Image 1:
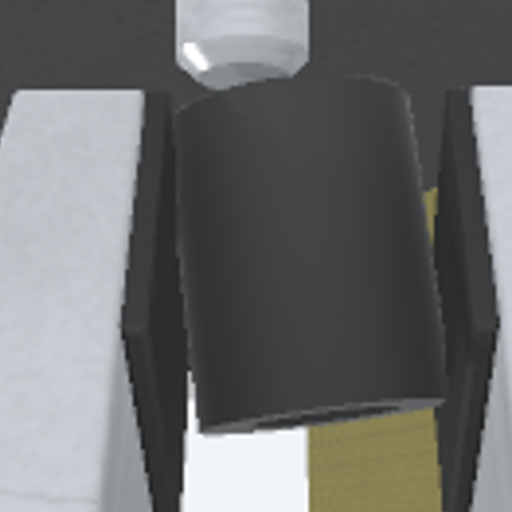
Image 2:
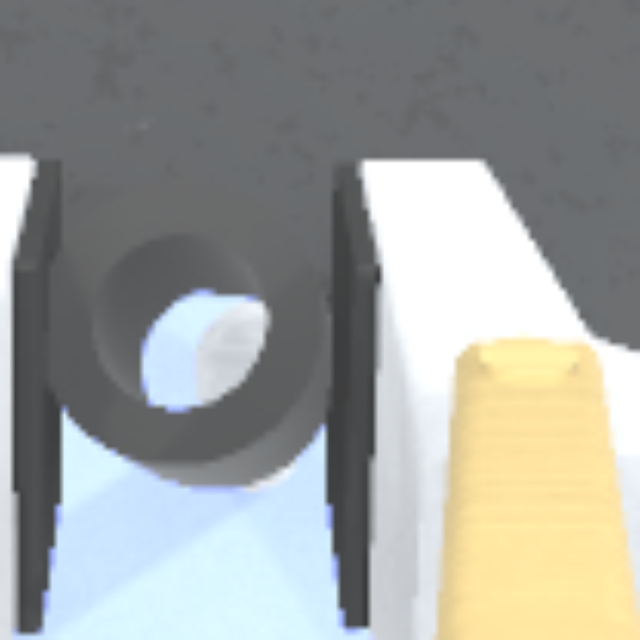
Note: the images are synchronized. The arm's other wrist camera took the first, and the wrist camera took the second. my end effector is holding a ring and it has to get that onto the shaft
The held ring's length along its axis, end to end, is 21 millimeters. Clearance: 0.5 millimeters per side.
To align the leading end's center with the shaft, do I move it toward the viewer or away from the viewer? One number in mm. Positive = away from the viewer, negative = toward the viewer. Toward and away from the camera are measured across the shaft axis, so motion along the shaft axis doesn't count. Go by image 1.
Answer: 0.5

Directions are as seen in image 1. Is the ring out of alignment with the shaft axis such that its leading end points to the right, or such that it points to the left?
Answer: Left

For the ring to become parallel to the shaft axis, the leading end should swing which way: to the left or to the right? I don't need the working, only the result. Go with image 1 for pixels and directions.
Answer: Right

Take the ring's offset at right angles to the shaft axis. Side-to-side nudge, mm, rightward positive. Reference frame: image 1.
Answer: -2.9 mm

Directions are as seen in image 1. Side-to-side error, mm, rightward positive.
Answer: 2.9 mm

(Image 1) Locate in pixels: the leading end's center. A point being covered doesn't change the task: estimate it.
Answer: (287, 113)

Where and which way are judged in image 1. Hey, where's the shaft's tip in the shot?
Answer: (243, 77)

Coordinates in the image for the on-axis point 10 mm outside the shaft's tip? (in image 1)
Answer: (246, 219)

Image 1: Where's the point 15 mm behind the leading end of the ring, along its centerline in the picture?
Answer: (315, 331)

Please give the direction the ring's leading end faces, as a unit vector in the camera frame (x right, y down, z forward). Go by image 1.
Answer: [-0.13, -0.97, 0.21]

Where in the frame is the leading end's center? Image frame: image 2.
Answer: (217, 364)

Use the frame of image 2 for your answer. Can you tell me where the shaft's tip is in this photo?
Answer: (260, 363)

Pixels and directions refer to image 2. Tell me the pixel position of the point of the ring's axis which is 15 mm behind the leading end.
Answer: (190, 333)

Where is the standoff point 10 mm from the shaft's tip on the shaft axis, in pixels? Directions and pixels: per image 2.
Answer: (261, 344)

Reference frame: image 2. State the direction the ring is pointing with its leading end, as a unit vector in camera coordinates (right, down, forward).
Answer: [0.03, 0.26, 0.96]

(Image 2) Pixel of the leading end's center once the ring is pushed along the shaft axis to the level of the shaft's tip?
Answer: (217, 369)

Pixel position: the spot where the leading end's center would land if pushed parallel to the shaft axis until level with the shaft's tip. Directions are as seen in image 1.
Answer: (285, 74)
